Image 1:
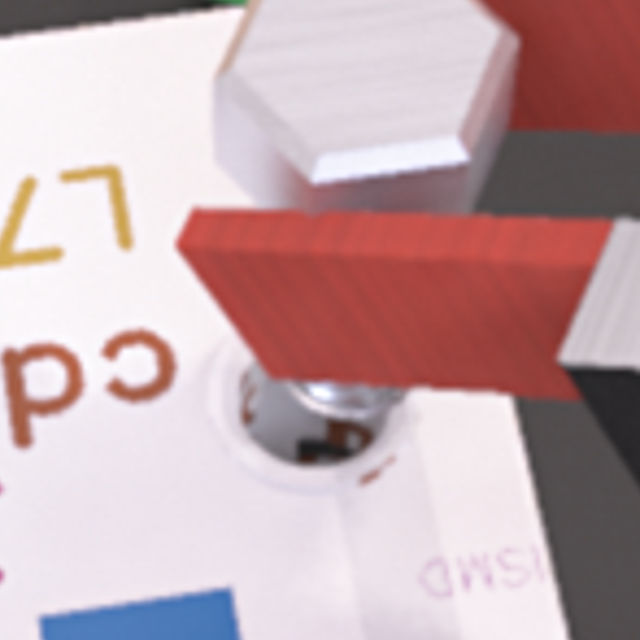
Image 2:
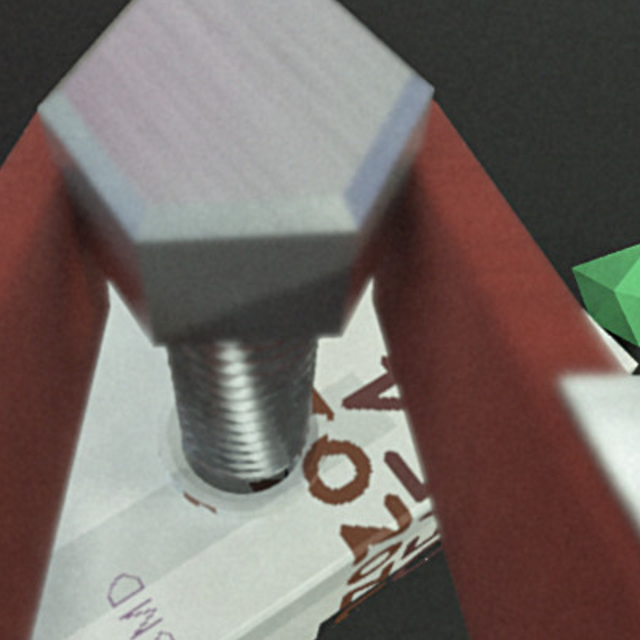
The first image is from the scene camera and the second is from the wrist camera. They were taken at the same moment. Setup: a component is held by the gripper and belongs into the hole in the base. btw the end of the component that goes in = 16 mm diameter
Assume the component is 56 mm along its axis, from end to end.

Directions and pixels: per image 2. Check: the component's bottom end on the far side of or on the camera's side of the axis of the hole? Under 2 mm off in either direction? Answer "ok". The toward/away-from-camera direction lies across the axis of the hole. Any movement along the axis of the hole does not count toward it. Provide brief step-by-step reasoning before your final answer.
Image 2: lower end at (244, 422), hole at (242, 428)
Image 1: lower end at (350, 354), hole at (314, 391)
Let g be the gap along the axis, d the offset away from image 2's camera, and s the offset to the right in image 2
s ≈ 0.2 mm
In image 2 it looks 0.8 mm out along the axis: 0.42 g + 0.91 d = 0.8
In image 1 it looks 3.6 mm across the axis (right is positive): -0.93 d + 0.37 s = 3.6
Solving: g = 10.1 mm, d = -3.8 mm
Answer: camera's side
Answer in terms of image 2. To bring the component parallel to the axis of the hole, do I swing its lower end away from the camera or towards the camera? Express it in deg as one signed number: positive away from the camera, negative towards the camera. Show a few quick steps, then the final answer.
Lower end at (244, 422)
50 mm back along its center line: (237, 141)
If it were straight, that would be at (246, 137)
The difference has a component of 3.7 px towards the camera
At about 9.59 px/mm, that's 3.7 / 9.59 = 0.4 mm
Its upper end leans asin(0.4 / 50) = 0° that way
Answer: 0
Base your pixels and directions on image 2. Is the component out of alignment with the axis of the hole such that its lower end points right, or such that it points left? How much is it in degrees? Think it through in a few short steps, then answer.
Lower end at (244, 422)
50 mm back along its center line: (237, 141)
If it were straight, that would be at (246, 137)
The difference has a component of 8.6 px left
At about 13.03 px/mm, that's 8.6 / 13.03 = 0.7 mm
Its upper end leans asin(0.7 / 50) = 1° that way, so its lower end points right
Answer: 1° right
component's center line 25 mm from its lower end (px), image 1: (357, 228)
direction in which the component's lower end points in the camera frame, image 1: [-0.05, 0.59, 0.81]
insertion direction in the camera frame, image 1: [-0.05, 0.60, 0.80]
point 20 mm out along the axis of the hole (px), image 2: (242, 353)
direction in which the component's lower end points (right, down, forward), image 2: [0.01, 0.59, 0.81]
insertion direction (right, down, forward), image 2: [0.00, 0.60, 0.80]
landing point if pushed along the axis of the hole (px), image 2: (244, 455)
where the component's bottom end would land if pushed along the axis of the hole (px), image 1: (348, 402)
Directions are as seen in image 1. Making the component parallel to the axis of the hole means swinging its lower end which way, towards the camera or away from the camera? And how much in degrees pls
1° towards
